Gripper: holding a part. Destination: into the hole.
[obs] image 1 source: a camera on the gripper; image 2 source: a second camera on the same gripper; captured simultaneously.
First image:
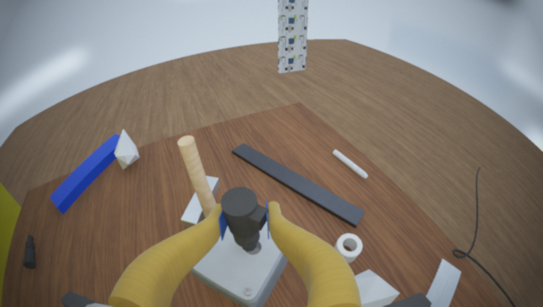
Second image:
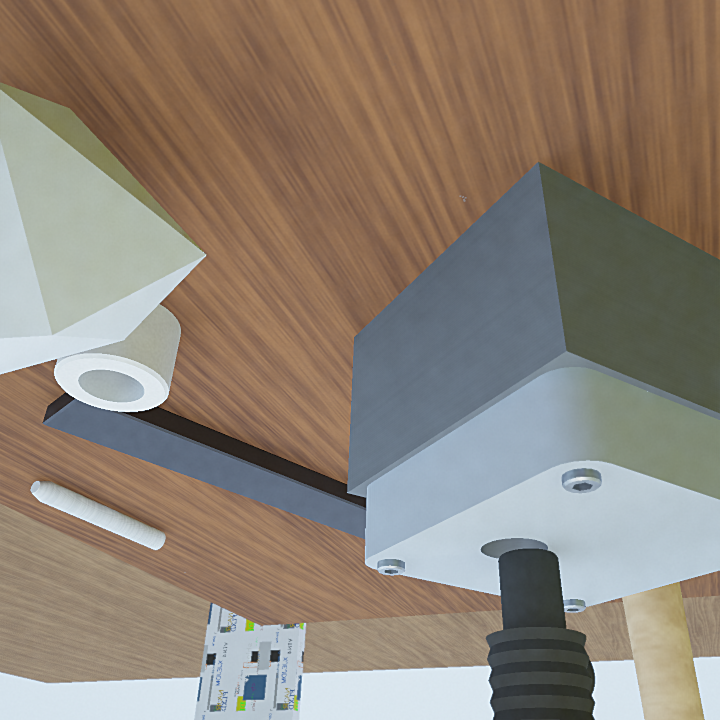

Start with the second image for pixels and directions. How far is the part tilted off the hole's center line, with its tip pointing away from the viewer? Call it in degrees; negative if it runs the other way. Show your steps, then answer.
Tip at [527, 557]
20 mm back along its center line: [538, 671]
If it were straight, that would be at [538, 671]
The difference has a component of 0.0 px away from the viewer
At about 1.06 px/mm, that's 0.0 / 1.06 = 0.0 mm
Its rear end leans asin(0.0 / 20) = 0° that way
So: 0
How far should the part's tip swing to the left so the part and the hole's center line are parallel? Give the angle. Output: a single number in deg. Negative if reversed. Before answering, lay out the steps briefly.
Tip at [527, 557]
20 mm back along its center line: [538, 671]
If it were straight, that would be at [538, 671]
The difference has a component of 0.0 px to the left
At about 5.93 px/mm, that's 0.0 / 5.93 = 0.0 mm
Its rear end leans asin(0.0 / 20) = 0° that way
So: 0
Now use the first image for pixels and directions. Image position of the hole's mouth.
[252, 247]
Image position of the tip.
[249, 245]
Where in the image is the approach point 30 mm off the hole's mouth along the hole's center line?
[248, 227]
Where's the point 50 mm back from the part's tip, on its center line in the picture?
[239, 205]
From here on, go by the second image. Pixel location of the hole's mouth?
[514, 549]
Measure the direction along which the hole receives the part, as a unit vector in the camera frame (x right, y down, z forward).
[0.03, -0.84, 0.54]
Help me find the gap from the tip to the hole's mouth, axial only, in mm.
1.1 mm
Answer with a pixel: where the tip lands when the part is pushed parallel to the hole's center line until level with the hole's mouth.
[527, 551]
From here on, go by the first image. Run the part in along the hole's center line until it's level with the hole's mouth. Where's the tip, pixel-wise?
[249, 245]
